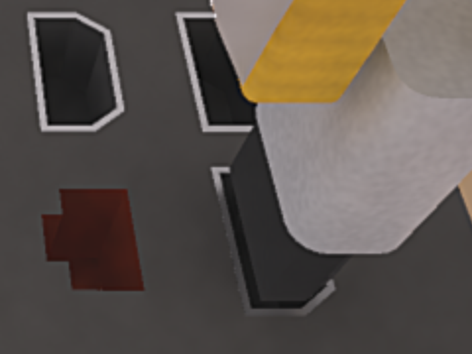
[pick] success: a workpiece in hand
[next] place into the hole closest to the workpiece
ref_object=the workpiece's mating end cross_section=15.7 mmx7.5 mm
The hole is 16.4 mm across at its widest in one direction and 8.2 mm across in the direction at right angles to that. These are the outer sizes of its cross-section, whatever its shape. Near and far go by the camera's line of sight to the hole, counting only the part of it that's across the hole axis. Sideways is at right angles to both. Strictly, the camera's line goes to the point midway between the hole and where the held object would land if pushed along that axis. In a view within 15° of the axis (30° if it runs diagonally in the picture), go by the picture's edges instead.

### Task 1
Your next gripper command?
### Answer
It's lined up and straight, so push it straight in.
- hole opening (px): (273, 238)
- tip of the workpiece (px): (279, 233)
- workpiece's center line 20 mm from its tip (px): (369, 109)
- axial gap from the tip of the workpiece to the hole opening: 1.5 mm
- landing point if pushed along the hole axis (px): (274, 240)
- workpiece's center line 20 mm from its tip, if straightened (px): (370, 109)
